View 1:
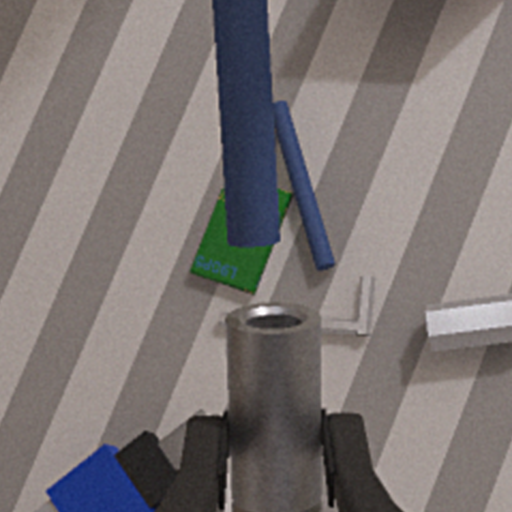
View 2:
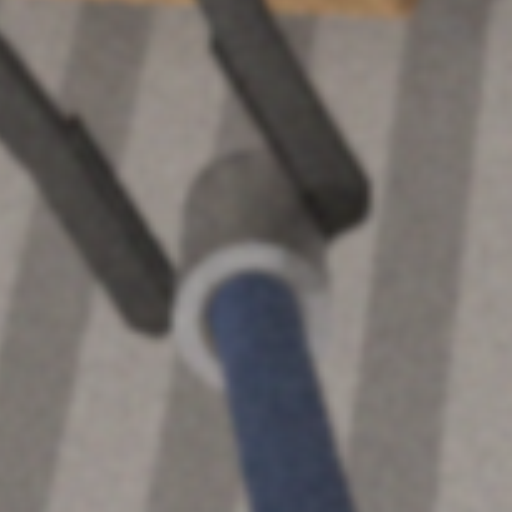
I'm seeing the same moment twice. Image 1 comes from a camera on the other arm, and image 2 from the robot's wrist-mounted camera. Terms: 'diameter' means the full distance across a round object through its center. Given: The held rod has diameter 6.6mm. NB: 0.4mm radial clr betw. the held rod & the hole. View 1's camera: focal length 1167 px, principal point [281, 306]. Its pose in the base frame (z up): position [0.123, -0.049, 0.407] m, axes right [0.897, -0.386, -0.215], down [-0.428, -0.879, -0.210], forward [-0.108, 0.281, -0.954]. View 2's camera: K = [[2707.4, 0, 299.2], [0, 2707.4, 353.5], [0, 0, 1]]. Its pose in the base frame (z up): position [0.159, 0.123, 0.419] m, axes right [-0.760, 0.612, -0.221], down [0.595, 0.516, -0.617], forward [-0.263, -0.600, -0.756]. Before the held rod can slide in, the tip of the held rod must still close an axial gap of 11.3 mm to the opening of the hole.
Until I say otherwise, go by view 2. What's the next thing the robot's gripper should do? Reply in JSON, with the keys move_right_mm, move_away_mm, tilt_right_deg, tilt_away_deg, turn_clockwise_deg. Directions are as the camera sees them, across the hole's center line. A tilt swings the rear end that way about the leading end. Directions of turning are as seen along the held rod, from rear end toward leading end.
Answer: {"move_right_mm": -0.1, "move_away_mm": 4.4, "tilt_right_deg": -5, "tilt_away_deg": -4, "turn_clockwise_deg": 0}
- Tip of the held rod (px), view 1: [254, 242]
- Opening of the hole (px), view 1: [273, 317]
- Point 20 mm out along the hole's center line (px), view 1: [270, 166]
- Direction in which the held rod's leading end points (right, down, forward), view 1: [0.05, 0.97, 0.23]
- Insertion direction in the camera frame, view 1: [0.01, 0.95, 0.32]
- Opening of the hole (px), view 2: [254, 321]
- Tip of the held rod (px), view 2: [255, 313]
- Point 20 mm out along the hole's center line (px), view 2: [256, 410]
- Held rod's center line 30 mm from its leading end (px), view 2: [297, 490]
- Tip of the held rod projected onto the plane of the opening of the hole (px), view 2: [254, 267]
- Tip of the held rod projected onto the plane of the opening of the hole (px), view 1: [256, 327]
